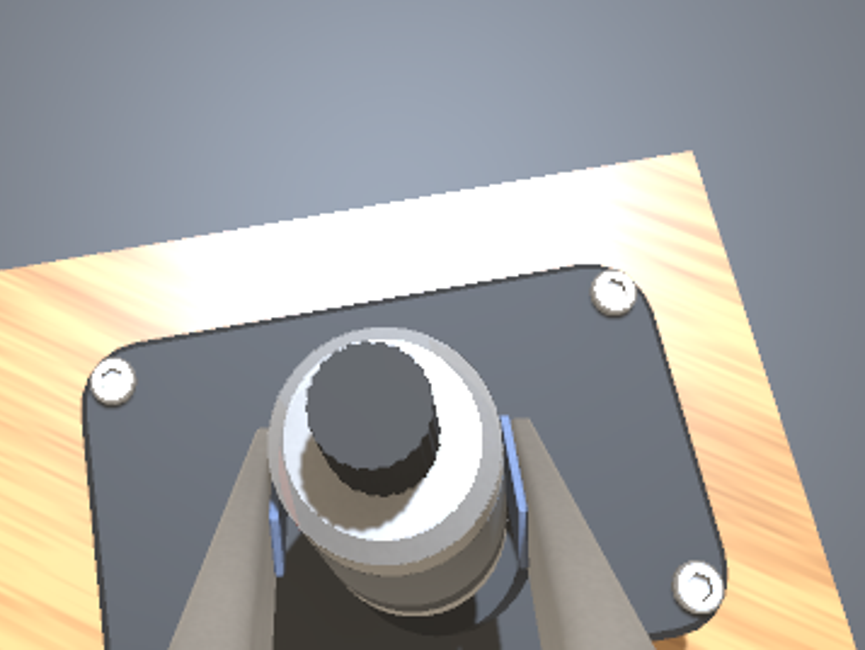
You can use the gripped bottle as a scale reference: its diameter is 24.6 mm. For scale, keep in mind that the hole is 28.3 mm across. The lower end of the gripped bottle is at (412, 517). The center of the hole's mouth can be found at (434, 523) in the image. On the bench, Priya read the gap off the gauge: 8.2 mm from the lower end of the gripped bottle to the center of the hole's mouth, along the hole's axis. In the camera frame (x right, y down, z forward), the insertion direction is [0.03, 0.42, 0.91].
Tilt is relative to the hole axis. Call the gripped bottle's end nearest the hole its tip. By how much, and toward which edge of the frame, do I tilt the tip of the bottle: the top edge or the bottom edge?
6° toward the top edge

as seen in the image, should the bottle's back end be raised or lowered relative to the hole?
it should be lowered.

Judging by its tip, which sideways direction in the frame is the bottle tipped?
Right

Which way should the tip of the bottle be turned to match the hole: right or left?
Left

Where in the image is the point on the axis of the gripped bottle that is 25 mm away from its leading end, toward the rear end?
(396, 474)

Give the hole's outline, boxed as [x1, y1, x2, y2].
[331, 418, 536, 636]

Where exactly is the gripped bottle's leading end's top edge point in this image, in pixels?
(410, 439)

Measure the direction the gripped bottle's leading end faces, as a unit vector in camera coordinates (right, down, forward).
[0.16, 0.50, 0.85]

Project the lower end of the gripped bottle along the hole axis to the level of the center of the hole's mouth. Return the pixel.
(409, 523)
